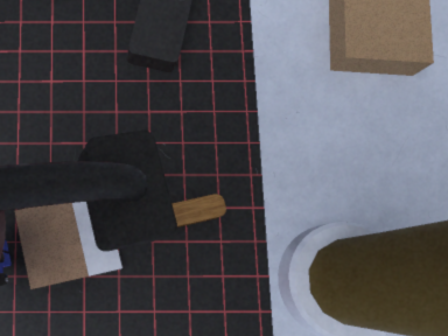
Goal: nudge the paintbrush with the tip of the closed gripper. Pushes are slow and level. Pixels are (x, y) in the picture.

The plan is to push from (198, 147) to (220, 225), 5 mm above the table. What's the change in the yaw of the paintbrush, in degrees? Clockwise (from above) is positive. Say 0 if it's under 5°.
17
